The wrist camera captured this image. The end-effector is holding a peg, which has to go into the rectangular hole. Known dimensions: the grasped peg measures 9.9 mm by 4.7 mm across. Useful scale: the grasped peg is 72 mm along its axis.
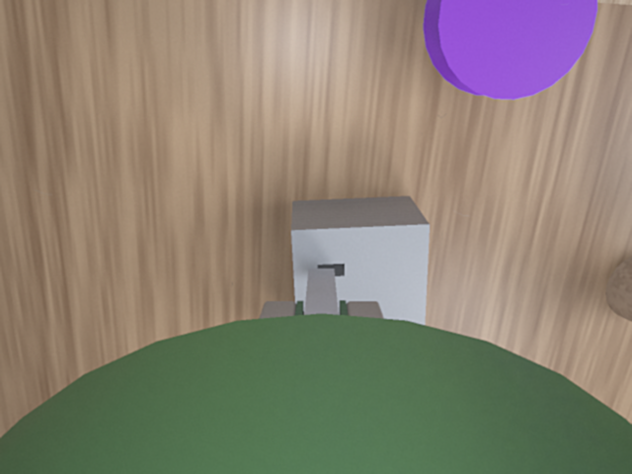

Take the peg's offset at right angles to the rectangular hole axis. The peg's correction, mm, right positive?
4.0 mm
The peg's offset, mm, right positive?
-4.0 mm
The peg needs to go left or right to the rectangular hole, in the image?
Right
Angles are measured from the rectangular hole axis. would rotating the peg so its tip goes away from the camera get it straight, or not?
no
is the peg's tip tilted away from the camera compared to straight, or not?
yes
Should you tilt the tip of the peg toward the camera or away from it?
toward
